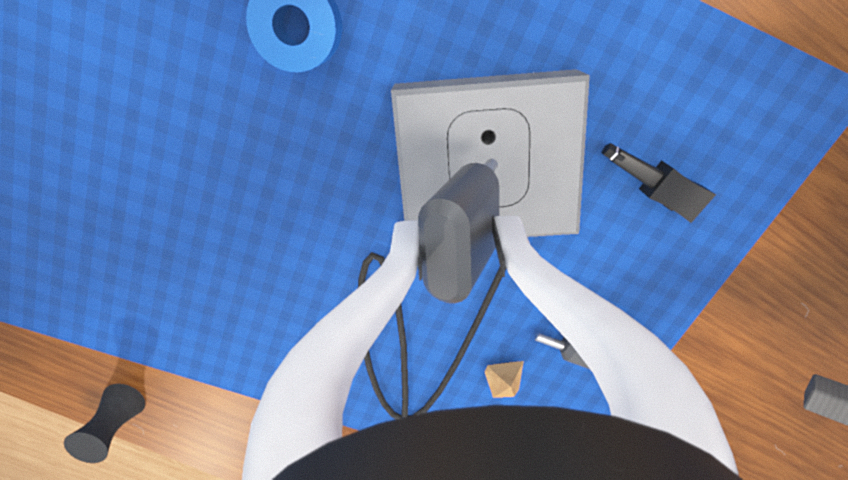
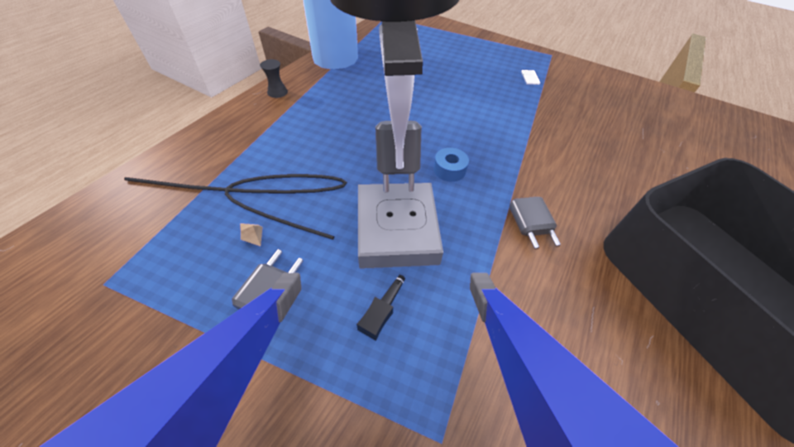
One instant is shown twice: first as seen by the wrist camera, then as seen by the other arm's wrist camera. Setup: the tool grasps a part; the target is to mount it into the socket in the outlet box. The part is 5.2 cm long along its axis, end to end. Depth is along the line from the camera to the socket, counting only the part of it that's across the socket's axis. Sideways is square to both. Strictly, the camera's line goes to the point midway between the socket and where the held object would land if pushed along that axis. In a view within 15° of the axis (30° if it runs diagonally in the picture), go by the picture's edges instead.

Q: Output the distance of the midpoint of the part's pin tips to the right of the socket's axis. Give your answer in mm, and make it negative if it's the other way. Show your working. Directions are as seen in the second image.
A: Leading end at [398, 191], socket at [401, 214]
Gap along the axis ≈ 25.8 mm
Pushed straight in, it lands at [397, 212]
Its miss has a component of 3.7 px to the left
Scale that way ≈ 1.22 px/mm
Offset = 3.7 / 1.22 = 3.0 mm
=> -3.0
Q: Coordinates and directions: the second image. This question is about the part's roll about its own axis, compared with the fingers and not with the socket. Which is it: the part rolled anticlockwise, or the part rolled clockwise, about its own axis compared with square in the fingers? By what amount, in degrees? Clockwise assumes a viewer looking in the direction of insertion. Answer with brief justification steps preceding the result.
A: Across its leading end, its midline runs from [383, 191] to [413, 190]
Square in the fingers, that would run from [383, 191] to [414, 190]
So it's rolled about 0°
=> 0°
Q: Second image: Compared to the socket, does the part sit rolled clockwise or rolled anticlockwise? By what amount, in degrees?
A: Clockwise, 1°
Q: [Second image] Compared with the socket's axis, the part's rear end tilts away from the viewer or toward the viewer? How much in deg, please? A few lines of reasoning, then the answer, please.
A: If it were straight, the part would be seen about 43° from end-on
It's seen about 64° from end-on
Its rear end leans 64 - 43 = 21° away from the viewer, so its leading end points toward the viewer
=> Away, 21°
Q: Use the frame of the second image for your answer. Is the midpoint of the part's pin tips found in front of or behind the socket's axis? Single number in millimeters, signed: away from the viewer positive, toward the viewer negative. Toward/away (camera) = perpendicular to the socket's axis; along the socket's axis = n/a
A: 1.1
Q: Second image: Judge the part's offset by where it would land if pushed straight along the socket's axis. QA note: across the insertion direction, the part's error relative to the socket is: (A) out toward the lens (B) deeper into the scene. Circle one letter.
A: B
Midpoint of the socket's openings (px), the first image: [488, 161]
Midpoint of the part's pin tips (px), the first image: [492, 190]
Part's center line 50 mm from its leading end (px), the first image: [443, 256]
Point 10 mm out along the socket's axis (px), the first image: [491, 168]
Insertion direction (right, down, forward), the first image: [0.02, -0.43, 0.90]
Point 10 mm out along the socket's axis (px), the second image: [401, 206]
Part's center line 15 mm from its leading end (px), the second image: [398, 172]
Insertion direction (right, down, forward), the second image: [-0.05, 0.60, 0.80]
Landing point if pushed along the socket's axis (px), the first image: [485, 168]
